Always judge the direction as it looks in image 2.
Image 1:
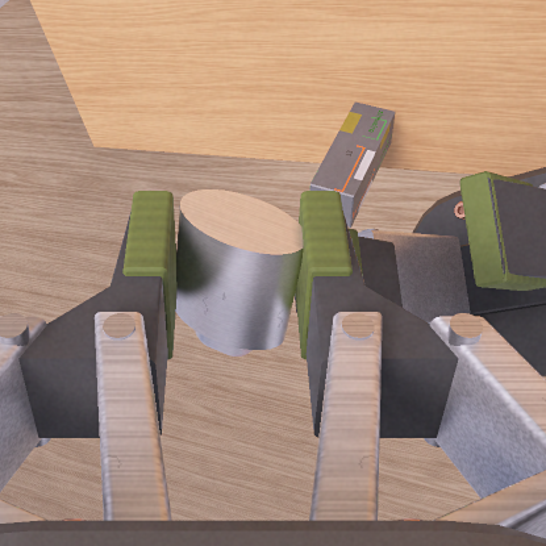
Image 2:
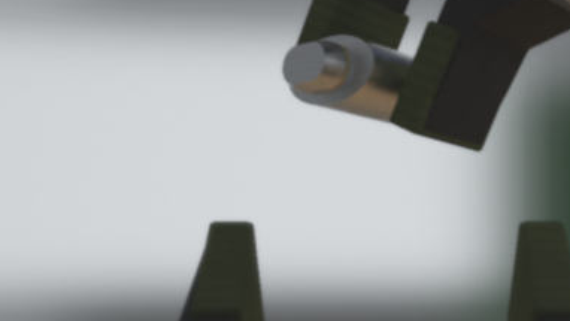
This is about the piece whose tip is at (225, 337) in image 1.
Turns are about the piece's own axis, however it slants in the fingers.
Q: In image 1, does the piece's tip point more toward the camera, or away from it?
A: Away

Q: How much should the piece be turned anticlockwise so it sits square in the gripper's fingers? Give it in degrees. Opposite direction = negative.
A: -24
